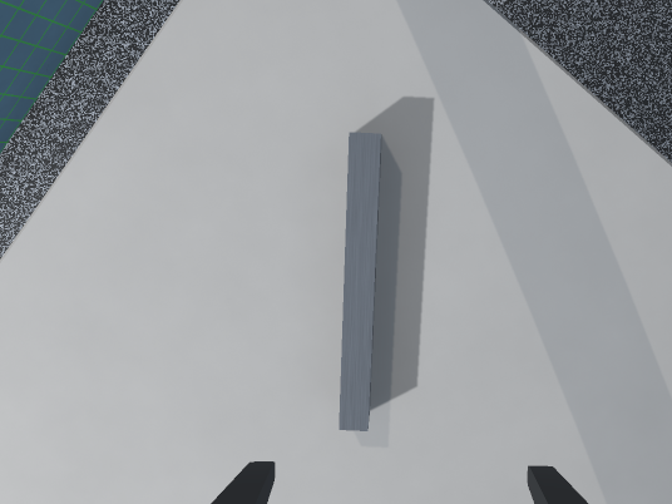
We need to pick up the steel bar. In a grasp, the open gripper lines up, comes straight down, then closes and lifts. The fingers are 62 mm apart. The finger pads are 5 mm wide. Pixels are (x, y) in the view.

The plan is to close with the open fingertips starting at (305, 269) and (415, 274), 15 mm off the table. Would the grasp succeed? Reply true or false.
true
